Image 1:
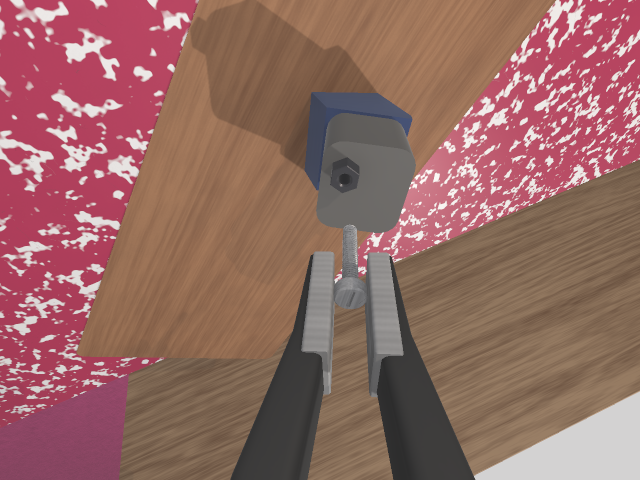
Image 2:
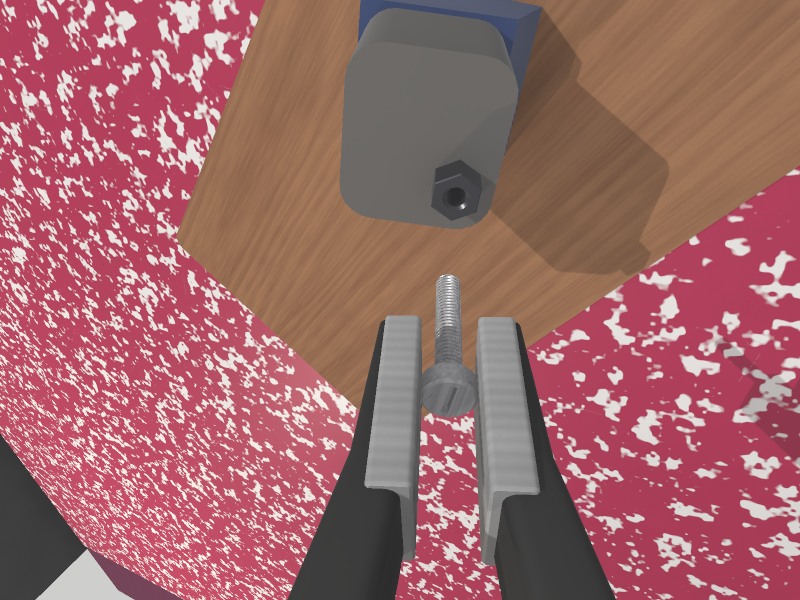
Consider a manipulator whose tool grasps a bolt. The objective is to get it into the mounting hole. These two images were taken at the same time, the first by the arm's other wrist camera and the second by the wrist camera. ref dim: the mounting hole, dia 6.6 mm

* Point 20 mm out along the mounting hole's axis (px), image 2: (457, 232)
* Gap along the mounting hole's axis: 43 mm
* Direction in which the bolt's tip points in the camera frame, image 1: [0.07, -0.64, 0.77]
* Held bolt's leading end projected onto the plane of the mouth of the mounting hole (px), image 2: (447, 199)
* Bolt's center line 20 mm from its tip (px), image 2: (448, 338)
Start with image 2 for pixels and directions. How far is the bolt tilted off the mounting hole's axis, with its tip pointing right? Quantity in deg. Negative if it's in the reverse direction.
0
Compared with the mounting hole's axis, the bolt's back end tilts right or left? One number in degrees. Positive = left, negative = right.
0
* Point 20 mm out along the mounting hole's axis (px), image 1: (344, 200)
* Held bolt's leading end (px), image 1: (349, 229)
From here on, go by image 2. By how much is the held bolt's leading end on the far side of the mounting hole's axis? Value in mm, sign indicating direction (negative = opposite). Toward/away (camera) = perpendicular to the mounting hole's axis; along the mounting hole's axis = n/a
0
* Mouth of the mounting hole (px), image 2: (456, 198)
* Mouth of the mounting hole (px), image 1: (344, 180)
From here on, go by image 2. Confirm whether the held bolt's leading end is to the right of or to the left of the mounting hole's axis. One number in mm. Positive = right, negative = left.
-3
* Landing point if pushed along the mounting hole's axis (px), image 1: (349, 179)
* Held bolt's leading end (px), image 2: (448, 283)
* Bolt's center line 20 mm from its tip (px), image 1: (350, 262)
